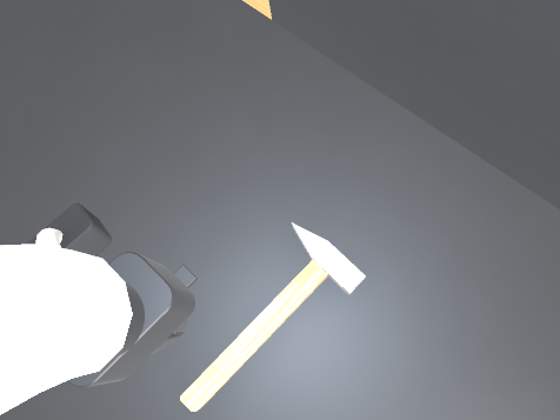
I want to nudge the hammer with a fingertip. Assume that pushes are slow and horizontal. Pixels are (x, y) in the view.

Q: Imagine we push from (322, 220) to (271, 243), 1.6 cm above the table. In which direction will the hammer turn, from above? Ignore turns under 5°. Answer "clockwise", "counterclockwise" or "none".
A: counterclockwise
